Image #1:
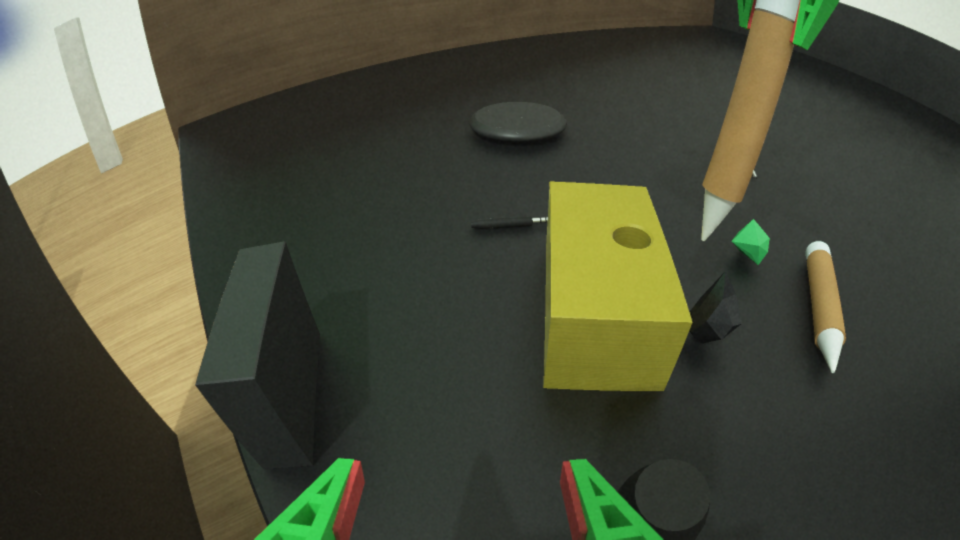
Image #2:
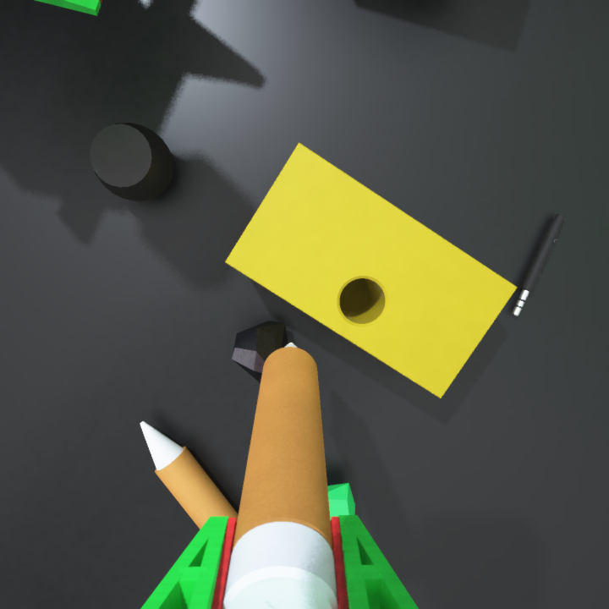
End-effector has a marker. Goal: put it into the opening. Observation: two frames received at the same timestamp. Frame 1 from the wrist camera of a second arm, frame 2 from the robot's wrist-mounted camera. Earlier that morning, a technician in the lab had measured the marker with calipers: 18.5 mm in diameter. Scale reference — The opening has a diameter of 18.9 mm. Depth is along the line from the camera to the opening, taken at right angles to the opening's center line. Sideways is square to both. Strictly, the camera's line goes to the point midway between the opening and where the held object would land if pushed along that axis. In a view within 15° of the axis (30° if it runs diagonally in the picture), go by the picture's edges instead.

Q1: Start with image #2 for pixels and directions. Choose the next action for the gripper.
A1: Swing the marker's tail end 11° toward the top of the picture, pivoting on its leading end. Shift the marker 29.1 mm to the right and 15.6 mm toward the top of the picture. Then push it straight in.
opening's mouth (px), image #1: (632, 235)
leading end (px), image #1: (703, 239)
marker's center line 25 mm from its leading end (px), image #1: (723, 189)
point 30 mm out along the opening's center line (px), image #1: (642, 179)
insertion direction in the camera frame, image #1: [0.04, 0.77, 0.63]
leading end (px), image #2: (291, 344)
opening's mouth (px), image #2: (362, 301)
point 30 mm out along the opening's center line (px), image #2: (374, 310)
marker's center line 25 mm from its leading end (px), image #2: (290, 373)
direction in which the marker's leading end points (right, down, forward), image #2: [-0.01, -0.30, 0.95]
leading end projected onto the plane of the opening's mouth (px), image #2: (291, 339)
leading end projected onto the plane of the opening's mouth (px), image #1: (697, 259)
